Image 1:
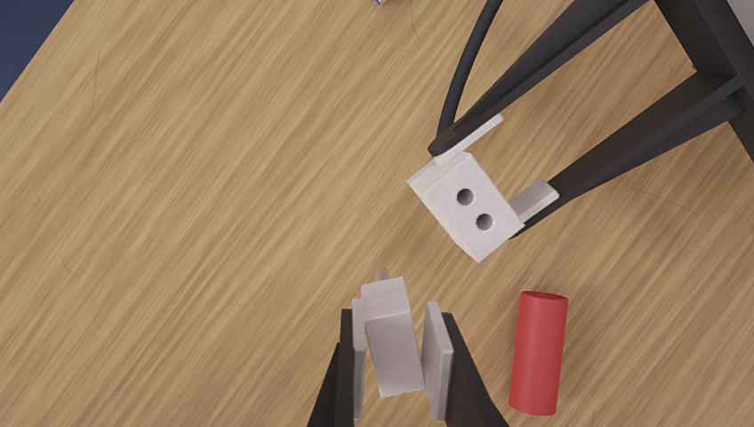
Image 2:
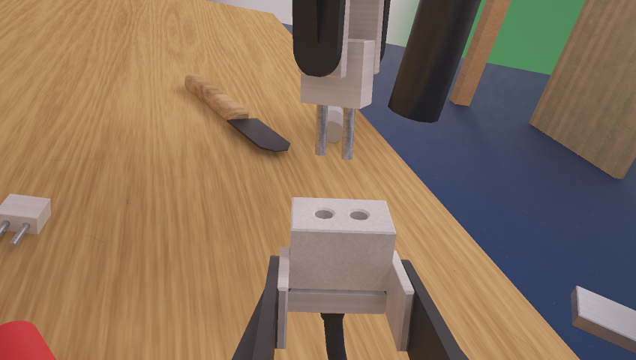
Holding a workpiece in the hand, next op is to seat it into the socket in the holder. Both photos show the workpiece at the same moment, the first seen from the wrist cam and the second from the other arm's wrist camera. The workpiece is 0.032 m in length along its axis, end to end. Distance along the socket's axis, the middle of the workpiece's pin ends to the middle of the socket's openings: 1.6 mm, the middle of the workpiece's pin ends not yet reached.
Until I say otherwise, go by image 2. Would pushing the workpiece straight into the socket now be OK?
No. Swing the workpiece's back end 7° toward the camera, pivoting on its tip. Twist it 26° counterclockwise, as seen from its back end. Shift the workpiece 3.2 mm right and 28.6 mm toward the camera. Then slide it straight in.
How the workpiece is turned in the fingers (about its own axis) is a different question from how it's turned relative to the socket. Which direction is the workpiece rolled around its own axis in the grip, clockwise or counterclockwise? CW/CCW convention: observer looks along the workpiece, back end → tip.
Counterclockwise
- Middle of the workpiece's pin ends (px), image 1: [385, 288]
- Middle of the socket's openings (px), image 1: [475, 209]
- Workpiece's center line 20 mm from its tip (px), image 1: [391, 327]
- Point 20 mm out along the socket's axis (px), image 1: [504, 227]
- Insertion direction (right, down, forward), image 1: [-0.13, -0.18, 0.97]
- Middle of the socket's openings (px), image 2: [341, 213]
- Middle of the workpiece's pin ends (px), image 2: [333, 156]
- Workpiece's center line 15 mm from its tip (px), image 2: [335, 102]
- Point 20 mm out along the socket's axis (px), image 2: [349, 131]
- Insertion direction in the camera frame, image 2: [-0.06, 0.89, 0.44]
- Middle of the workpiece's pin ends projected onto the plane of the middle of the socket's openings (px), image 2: [333, 161]
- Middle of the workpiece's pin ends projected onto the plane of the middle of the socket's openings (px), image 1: [384, 286]
